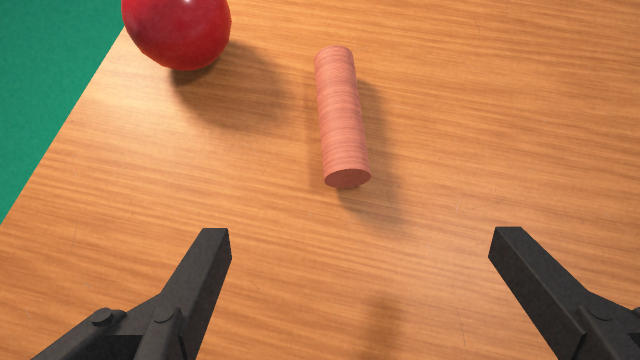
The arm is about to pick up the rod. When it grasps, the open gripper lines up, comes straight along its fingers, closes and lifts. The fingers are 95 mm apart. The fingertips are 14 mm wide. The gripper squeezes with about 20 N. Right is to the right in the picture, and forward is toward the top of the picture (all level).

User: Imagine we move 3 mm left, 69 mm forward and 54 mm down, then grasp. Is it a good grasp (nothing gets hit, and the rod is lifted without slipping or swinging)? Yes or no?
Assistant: Yes
